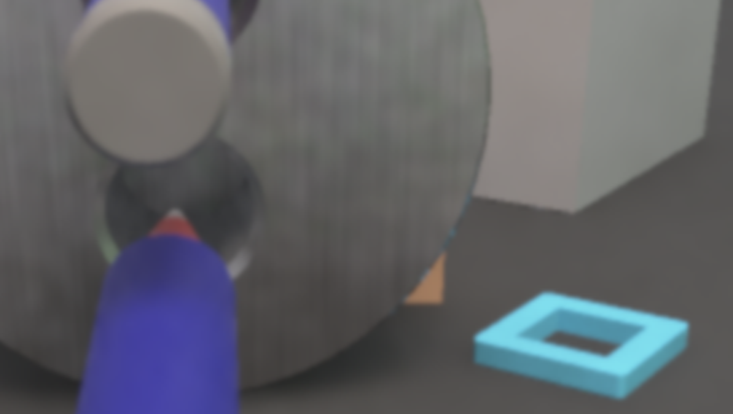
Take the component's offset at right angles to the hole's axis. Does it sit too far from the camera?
No.

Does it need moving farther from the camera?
Yes.
